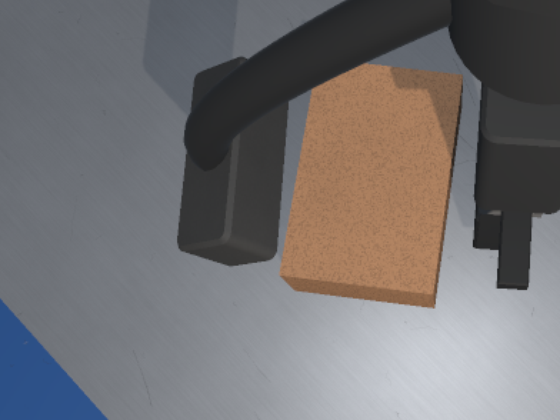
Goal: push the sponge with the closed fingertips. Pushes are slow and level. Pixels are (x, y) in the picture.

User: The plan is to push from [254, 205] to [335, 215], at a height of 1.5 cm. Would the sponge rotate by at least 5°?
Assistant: Yes
